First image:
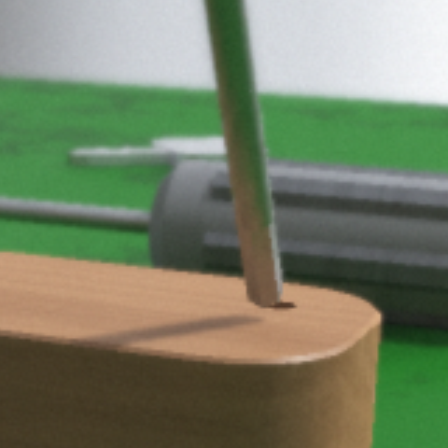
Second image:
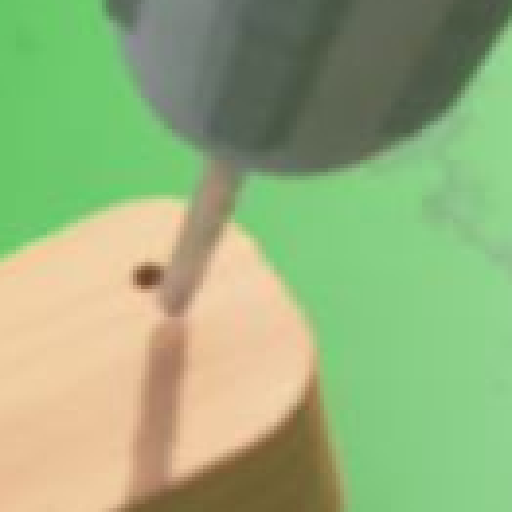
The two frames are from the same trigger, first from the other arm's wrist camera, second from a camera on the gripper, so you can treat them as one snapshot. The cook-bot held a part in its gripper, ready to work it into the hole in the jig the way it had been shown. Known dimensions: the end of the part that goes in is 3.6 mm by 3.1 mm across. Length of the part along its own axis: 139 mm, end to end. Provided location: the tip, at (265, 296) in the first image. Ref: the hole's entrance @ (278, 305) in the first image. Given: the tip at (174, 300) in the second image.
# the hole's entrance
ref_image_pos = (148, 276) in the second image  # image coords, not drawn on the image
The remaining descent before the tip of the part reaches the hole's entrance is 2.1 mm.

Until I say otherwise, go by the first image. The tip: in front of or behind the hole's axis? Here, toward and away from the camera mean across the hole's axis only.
in front
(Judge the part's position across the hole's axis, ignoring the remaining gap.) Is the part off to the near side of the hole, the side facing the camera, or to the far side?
near
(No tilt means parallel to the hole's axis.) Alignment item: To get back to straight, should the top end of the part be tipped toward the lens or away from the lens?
The top end should be tipped 30° away from the lens.
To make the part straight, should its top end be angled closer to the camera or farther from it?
It should be angled farther from the camera.
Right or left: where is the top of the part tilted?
left
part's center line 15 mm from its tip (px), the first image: (249, 176)
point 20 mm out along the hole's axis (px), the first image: (289, 104)
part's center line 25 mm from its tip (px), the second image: (197, 239)
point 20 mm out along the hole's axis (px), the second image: (108, 134)
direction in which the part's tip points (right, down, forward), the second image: [-0.05, 0.31, 0.95]
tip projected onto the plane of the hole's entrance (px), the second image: (178, 314)
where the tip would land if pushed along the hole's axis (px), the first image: (264, 317)
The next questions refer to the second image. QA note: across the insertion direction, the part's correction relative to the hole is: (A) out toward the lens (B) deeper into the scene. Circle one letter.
B
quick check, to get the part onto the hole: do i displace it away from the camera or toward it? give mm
away from the camera, 6 mm
